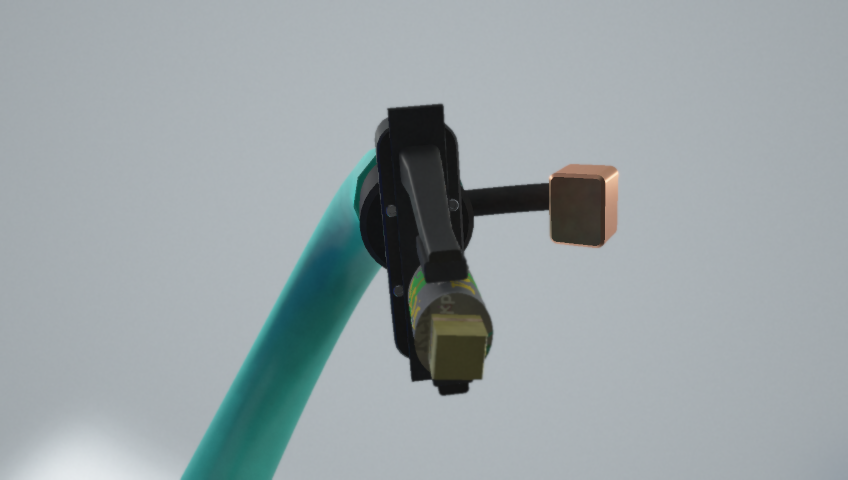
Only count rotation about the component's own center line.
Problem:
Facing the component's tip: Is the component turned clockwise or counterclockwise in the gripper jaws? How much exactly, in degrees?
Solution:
clockwise, 8 deg
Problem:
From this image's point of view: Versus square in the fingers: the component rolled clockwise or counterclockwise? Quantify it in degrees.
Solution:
clockwise, 8 deg
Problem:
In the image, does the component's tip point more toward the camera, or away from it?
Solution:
toward
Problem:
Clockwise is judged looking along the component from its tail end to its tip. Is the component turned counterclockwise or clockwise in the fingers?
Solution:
counterclockwise
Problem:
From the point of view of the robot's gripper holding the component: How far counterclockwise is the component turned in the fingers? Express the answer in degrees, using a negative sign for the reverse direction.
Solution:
8
